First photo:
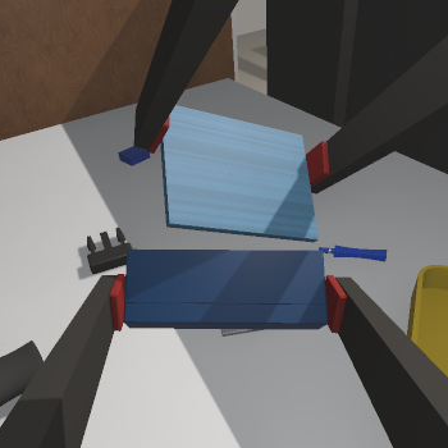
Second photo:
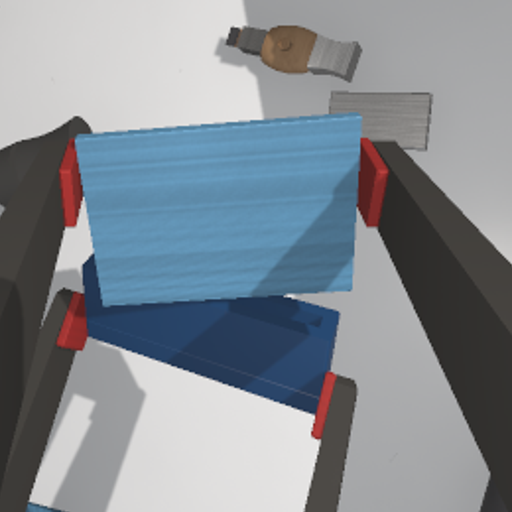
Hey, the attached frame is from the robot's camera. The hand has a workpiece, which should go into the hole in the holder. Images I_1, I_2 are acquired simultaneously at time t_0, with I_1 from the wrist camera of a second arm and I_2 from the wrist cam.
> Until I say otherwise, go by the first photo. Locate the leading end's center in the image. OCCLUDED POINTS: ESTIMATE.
(248, 234)

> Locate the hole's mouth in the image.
(223, 255)

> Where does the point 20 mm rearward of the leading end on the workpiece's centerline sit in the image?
(241, 178)

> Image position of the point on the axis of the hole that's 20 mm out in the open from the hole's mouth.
(223, 200)

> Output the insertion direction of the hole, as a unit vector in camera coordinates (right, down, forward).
[-0.01, 0.97, -0.22]

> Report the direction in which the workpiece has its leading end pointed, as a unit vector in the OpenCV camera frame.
[0.08, 0.97, -0.22]

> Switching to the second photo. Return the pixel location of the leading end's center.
(225, 295)

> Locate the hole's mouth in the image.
(203, 288)

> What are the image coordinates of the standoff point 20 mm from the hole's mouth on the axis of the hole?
(205, 218)

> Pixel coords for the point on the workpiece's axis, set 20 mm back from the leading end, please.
(221, 219)

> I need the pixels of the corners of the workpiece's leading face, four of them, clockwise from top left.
(104, 299), (348, 284), (351, 291), (103, 306)

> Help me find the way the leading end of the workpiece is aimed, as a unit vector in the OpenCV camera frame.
[0.10, 0.89, 0.45]

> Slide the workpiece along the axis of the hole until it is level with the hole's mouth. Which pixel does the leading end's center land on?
(224, 312)

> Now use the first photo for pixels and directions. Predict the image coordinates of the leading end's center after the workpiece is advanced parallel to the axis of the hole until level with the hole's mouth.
(249, 249)

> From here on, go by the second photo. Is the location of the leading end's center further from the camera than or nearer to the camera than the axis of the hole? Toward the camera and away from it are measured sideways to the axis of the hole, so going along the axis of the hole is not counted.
nearer

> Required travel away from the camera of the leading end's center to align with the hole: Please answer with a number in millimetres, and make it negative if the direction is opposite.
8.3

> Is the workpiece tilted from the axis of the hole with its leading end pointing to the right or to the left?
right

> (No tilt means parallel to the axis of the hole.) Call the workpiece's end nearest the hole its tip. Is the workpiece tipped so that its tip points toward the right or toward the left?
Its tip points toward the right.

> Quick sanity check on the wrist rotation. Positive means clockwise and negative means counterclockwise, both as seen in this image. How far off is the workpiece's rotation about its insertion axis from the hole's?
-24.2°

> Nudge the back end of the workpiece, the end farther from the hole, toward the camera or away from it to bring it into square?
Toward the camera

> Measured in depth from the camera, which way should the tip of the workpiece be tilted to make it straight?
Away from the camera

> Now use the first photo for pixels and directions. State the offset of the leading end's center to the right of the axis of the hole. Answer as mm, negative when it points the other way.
8.2

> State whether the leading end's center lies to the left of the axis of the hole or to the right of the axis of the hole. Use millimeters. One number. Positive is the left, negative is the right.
-8.2
